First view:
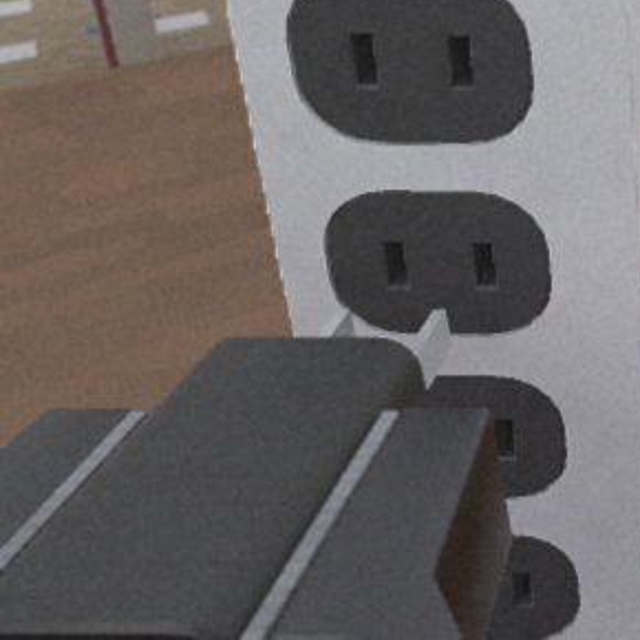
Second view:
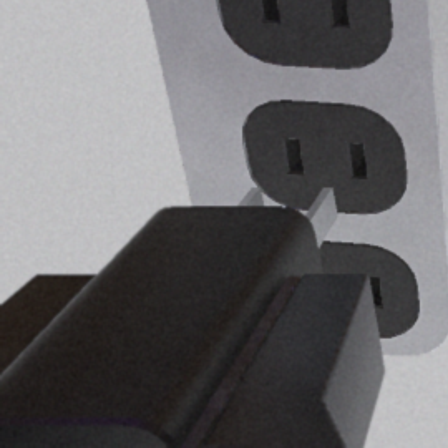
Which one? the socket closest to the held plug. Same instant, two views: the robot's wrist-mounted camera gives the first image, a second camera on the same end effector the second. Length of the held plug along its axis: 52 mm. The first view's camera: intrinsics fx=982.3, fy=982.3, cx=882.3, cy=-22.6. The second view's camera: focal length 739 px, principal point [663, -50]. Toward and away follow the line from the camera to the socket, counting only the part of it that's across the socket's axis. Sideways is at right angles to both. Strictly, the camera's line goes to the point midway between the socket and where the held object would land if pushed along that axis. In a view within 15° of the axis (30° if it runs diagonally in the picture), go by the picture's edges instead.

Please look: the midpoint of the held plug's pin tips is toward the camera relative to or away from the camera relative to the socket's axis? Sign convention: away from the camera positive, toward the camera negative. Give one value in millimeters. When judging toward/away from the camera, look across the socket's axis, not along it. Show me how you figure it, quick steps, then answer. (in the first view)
The first view: tip at [397, 327], socket at [439, 266]
The second view: tip at [296, 200], socket at [325, 158]
Let g be the gap along the axis, d the offset away from the first view's camera, and s the offset to the right in the first view
s ≈ -0.6 mm
In the first view it looks 8.9 mm out along the axis: 0.66 g + 0.76 d = 8.9
In the second view it looks 8.2 mm out along the axis: 0.69 g - 0.72 d + 0.07 s = 8.2
Solving: g = 12.7 mm, d = 0.7 mm
Answer: 0.7

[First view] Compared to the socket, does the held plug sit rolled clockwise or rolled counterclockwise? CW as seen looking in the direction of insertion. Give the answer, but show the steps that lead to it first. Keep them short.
Across its tip, its midline runs from [344, 327] to [449, 327]
Matched to the socket, that would run from [344, 325] to [450, 328]
So it's rolled about 2° counterclockwise
Answer: counterclockwise

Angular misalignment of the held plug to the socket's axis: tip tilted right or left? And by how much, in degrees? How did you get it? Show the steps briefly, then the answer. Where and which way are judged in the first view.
Tip at [397, 327]
30 mm back along its center line: [266, 518]
If it were straight, that would be at [280, 518]
The difference has a component of 11.9 px left
At about 9.83 px/mm, that's 11.9 / 9.83 = 1.2 mm
Its rear end leans asin(1.2 / 30) = 2° that way, so its tip points right
Answer: 2 degrees right

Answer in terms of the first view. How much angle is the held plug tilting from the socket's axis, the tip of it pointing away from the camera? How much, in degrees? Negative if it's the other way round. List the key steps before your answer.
If it were straight, the held plug would be seen about 44° from end-on
It's seen about 46° from end-on
Its rear end leans 46 - 44 = 2° away from the camera, so its tip points toward the camera
Answer: -2
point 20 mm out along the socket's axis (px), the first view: [380, 363]
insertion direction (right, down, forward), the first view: [-0.05, -0.35, 0.94]
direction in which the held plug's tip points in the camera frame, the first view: [0.00, -0.35, 0.94]
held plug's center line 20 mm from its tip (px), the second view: [235, 287]
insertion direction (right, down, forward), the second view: [0.05, -0.35, 0.94]
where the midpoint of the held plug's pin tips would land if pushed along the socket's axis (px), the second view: [329, 157]
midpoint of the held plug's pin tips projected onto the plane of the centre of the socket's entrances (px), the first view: [432, 268]

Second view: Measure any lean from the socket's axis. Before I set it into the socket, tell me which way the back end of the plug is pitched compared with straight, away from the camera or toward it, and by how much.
Toward the camera by 2°
